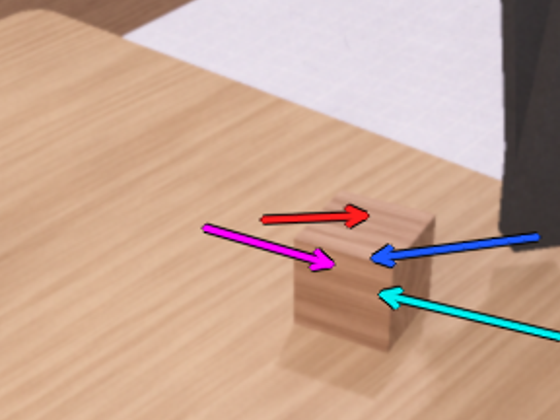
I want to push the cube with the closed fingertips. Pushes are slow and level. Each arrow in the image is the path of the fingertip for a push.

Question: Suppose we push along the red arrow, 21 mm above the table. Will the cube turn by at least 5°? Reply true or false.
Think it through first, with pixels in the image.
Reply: The push goes from [264, 219] to [364, 215].
In the image, it goes mostly right.
The center of mass is at [363, 269]. Projected to the push's height, it's at [364, 252].
The push's line passes above the center of mass.
Pushing right, above the center of mass, turns it clockwise.
Answer: true
